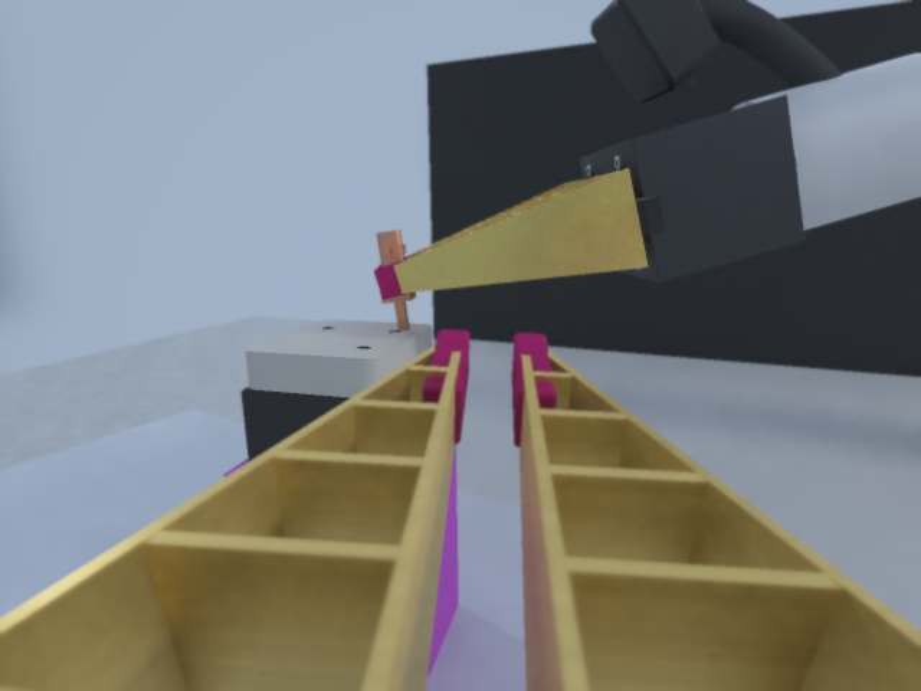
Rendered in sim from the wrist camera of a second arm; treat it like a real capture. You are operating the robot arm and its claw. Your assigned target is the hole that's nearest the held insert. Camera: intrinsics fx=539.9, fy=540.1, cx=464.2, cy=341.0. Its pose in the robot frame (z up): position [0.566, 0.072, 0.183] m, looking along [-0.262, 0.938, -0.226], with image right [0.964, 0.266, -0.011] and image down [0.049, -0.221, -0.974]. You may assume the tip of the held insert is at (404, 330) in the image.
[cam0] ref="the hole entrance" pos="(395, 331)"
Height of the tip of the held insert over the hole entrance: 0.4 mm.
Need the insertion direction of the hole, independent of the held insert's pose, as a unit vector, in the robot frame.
[0.00, 0.00, -1.00]
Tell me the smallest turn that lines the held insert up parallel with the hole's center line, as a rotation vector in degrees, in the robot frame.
[0, 8, 0]
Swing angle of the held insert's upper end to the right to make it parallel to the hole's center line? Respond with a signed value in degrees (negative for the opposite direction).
7.0
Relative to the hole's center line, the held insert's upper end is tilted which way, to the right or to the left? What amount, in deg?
left, 7.0°
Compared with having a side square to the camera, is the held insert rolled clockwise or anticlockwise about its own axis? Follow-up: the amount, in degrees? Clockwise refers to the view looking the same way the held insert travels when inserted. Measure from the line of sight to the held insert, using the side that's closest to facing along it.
Can't tell exactly from this view: somewhere between 70.0° clockwise and 3.0° clockwise. I'd look again from closer, or from another side.
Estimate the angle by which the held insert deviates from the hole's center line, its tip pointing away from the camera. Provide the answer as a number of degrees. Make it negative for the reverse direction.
-3.2
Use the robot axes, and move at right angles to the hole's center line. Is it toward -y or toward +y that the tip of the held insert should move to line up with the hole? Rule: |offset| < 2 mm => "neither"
neither
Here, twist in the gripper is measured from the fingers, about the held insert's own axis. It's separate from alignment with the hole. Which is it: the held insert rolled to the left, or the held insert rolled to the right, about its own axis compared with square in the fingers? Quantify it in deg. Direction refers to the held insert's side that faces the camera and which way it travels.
Unclear from this view: probably between 33.0° left and 33.0° right. I'd look again from closer, or from another side.
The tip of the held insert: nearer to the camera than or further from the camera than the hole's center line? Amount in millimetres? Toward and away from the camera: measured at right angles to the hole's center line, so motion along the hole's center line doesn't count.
Unclear from this view: somewhere between 4.0 mm nearer and 8.0 mm further. I'd look again from closer, or from another side.
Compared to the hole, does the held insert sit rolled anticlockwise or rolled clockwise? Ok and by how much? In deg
Hard to tell from this view: somewhere between 15.0° clockwise and 52.0° anticlockwise. A closer look or another angle would help.
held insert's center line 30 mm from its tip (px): (391, 253)
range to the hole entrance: 21.4 cm
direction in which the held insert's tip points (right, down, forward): [0.14, 0.97, 0.19]
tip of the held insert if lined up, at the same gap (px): (395, 330)
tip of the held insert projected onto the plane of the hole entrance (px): (404, 331)
